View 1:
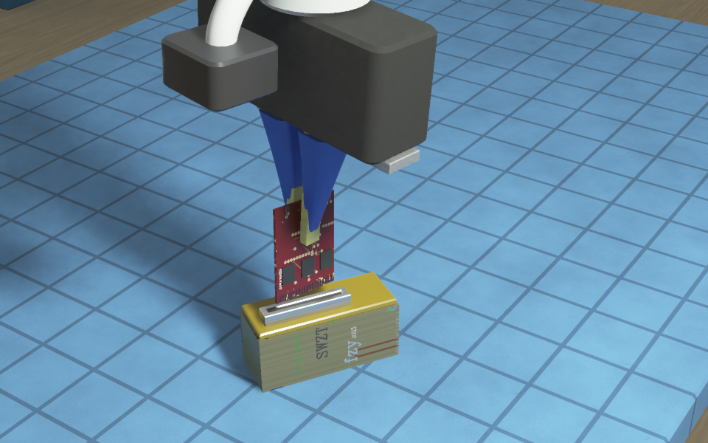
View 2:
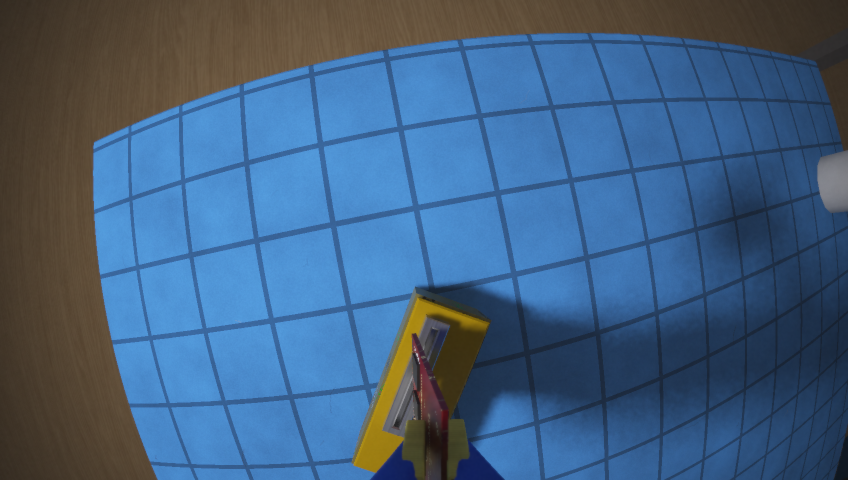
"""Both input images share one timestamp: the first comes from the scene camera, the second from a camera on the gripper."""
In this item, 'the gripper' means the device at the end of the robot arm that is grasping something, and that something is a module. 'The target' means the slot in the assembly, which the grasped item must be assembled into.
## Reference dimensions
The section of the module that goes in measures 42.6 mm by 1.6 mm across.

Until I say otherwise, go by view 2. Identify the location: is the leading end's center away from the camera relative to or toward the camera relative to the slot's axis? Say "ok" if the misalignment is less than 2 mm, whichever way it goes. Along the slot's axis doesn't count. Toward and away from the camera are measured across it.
ok

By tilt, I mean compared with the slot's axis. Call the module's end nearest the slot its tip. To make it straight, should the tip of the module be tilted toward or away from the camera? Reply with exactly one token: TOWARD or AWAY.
AWAY

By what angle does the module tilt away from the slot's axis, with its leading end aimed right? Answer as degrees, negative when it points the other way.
-6

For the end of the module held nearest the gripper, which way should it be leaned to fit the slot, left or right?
left

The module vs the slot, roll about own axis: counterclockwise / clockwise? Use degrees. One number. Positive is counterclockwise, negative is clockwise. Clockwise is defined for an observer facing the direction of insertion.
22

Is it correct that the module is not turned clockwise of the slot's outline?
Yes
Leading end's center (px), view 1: x=305, y=291
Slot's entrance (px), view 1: x=305, y=301
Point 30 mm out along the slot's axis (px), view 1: x=303, y=255
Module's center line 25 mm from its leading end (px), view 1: x=304, y=249
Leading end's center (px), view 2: x=414, y=386
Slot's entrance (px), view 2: x=415, y=381
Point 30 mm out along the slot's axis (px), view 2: x=416, y=411
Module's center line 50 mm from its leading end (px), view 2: x=441, y=471
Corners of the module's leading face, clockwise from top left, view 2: x=411, y=333, x=416, y=333, x=418, y=432, x=413, y=433
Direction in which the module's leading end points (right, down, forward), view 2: [-0.15, -0.09, 0.98]
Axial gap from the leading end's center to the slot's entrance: 6.2 mm
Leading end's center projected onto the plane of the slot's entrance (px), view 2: x=414, y=381
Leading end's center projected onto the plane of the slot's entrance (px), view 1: x=305, y=301

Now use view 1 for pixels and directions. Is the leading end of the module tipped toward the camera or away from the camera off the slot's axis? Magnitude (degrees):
Toward, 10 degrees

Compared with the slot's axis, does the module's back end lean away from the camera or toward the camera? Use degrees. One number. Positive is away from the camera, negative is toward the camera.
10
